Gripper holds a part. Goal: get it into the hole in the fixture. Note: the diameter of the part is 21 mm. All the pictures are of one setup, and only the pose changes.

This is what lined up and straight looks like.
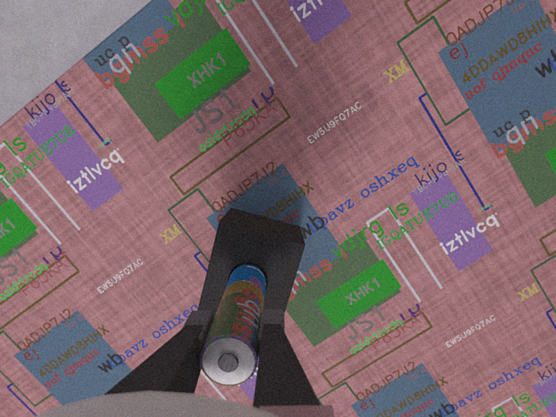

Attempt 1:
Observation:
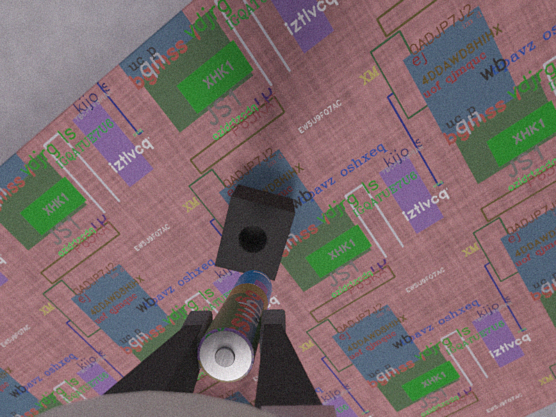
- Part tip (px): (254, 287)

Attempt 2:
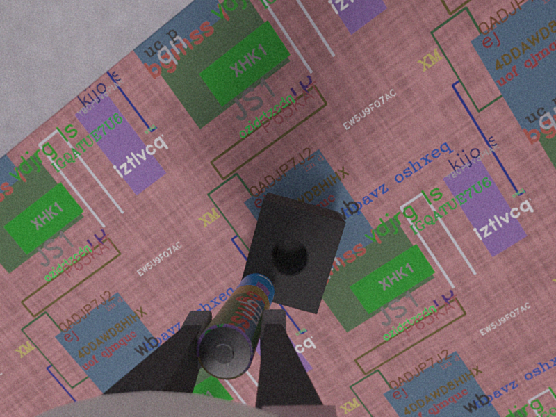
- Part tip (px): (256, 291)

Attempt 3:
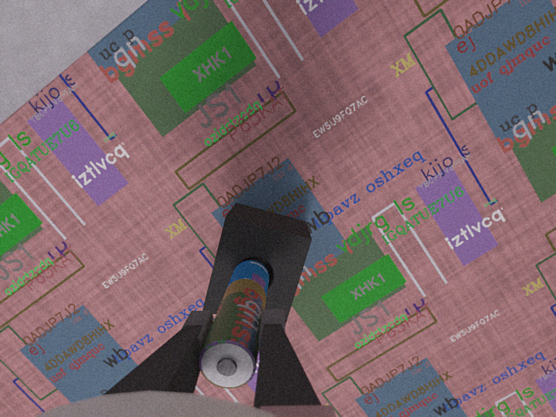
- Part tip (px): (250, 276)

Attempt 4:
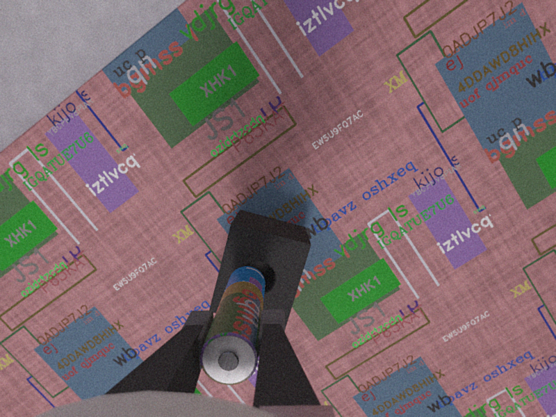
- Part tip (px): (247, 283)

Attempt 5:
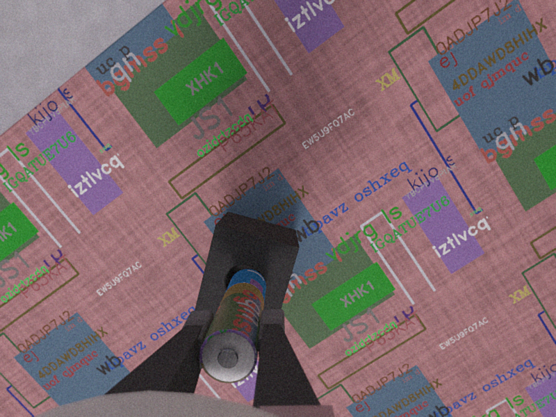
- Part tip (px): (248, 286)

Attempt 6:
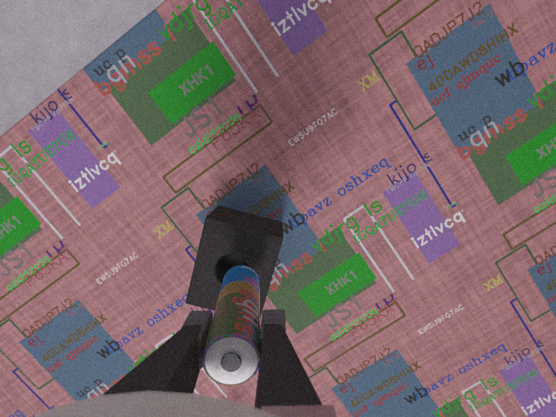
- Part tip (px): (241, 282)

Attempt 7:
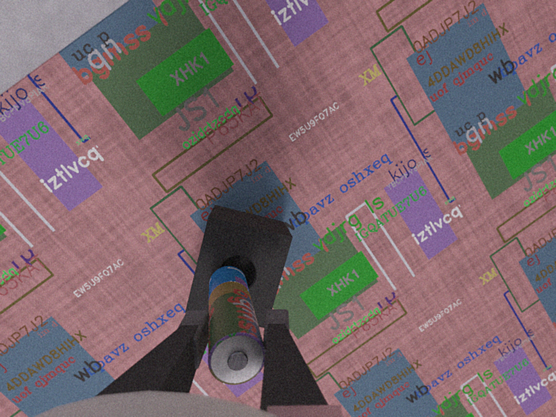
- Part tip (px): (227, 283)
